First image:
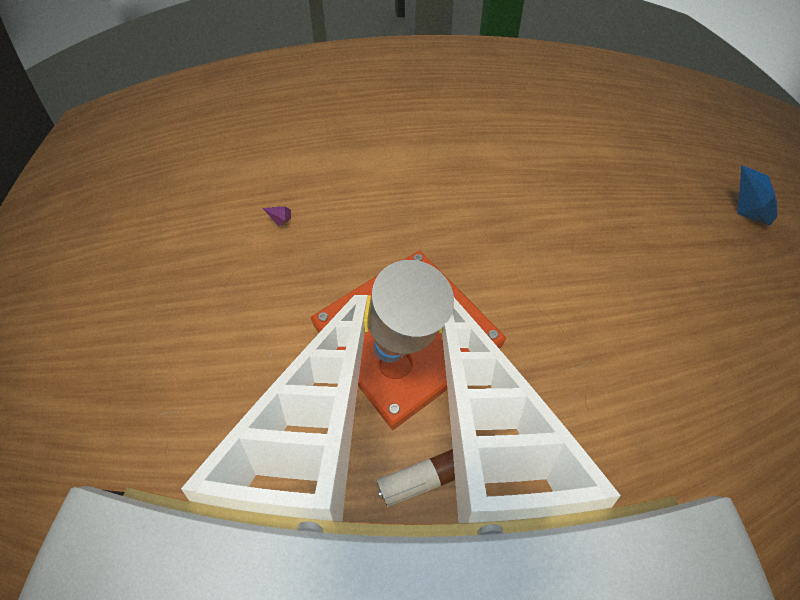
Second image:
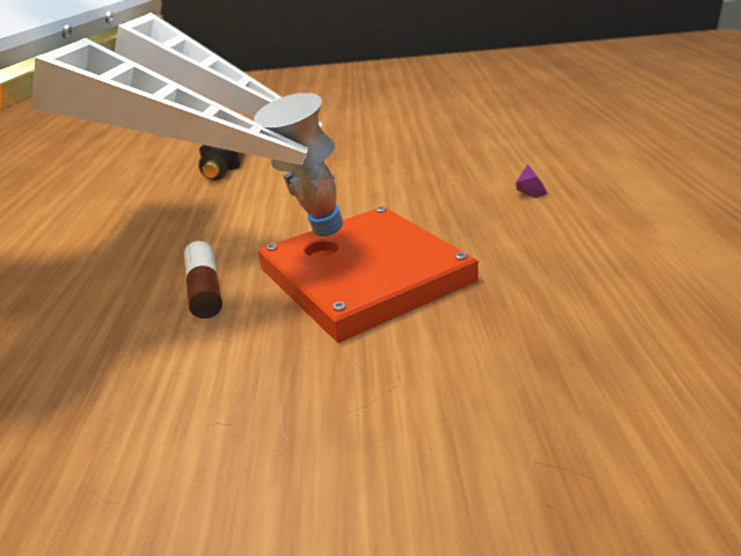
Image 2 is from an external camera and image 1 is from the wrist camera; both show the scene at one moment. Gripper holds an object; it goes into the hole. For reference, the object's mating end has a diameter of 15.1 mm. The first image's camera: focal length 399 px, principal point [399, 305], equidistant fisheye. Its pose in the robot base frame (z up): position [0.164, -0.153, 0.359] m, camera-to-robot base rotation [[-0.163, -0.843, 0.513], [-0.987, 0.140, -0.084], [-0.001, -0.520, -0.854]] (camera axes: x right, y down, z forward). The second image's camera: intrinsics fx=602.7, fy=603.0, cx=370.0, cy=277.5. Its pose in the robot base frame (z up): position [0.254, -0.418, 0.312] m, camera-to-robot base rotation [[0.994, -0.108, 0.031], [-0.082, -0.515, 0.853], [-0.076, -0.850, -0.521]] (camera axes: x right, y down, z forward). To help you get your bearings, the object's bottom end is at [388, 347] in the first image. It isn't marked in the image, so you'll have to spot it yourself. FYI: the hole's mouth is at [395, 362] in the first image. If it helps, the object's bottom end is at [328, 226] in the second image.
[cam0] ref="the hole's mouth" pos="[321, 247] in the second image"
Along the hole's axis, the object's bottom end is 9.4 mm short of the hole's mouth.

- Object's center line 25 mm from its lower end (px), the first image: [397, 330]
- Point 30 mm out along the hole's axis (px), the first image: [394, 335]
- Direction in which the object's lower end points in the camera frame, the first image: [-0.17, 0.39, 0.91]
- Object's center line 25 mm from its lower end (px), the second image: [312, 182]
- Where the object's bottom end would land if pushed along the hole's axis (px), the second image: [330, 244]
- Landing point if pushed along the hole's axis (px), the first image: [389, 355]
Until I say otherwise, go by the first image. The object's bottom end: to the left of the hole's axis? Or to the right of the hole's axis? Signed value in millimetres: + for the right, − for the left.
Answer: -2.9
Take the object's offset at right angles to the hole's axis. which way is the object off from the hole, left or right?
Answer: left
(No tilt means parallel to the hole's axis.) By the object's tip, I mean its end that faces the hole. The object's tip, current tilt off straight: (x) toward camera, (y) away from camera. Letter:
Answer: y
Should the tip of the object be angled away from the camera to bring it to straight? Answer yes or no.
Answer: no
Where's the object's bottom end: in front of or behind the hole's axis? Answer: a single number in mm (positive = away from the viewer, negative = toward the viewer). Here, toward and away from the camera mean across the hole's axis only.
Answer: 4.0
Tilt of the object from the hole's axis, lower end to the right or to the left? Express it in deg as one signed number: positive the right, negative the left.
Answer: -9
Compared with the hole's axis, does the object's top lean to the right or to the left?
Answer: Right
